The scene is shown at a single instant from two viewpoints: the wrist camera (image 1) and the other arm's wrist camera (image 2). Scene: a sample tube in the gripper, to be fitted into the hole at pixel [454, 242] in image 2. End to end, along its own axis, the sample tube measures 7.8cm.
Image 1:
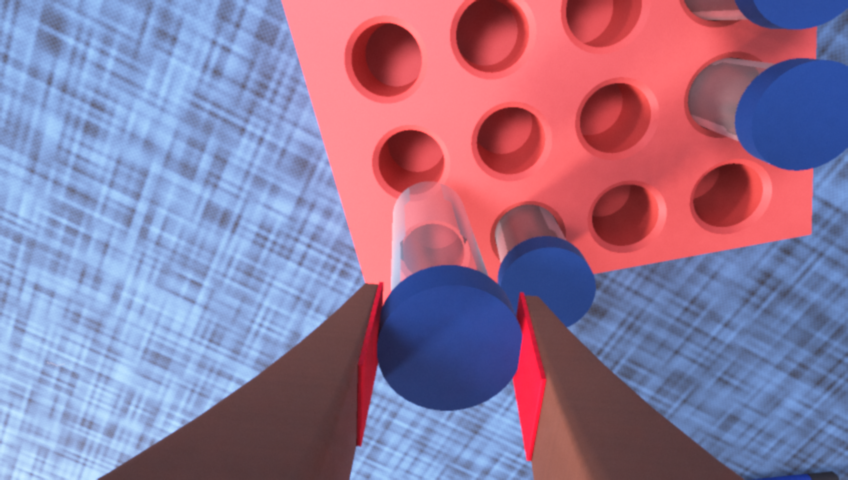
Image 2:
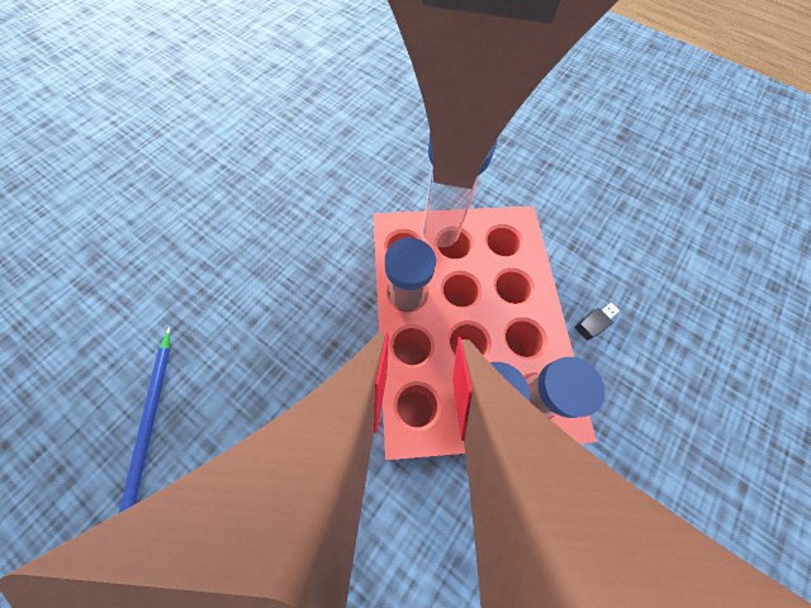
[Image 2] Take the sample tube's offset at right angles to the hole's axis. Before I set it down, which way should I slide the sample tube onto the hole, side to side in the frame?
Right
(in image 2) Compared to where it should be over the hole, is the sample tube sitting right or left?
left
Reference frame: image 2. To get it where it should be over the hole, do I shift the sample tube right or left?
right
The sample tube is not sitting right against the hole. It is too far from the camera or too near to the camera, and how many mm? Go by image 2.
Too near to the camera, by 8.4 mm.
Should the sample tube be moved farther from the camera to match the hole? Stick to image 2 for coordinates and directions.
Yes
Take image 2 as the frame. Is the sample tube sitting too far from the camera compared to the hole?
No
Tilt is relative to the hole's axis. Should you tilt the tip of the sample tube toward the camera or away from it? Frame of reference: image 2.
toward
